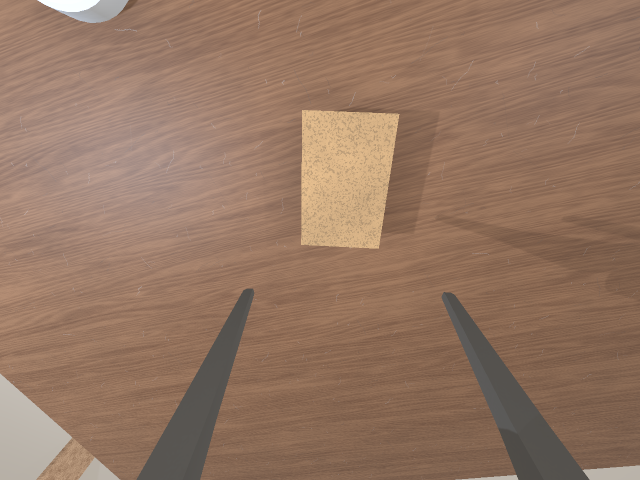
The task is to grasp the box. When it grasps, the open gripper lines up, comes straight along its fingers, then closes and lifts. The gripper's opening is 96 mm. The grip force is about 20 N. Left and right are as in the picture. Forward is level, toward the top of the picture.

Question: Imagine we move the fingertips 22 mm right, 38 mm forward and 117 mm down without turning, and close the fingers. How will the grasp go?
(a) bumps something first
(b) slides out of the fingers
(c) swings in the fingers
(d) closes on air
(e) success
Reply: a

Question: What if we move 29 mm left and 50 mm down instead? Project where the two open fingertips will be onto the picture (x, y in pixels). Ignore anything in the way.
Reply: [233, 248] and [368, 250]

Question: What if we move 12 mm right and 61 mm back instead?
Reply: [283, 372] and [441, 377]

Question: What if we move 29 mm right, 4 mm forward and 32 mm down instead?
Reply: [313, 256] and [469, 258]

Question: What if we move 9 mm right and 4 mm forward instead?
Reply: [271, 285] and [463, 288]

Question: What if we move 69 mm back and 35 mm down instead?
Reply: [277, 337] and [403, 341]

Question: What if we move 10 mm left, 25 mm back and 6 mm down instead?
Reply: [244, 319] and [410, 323]

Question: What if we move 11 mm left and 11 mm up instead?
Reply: [224, 304] and [430, 308]

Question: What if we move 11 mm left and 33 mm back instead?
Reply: [241, 337] and [410, 342]
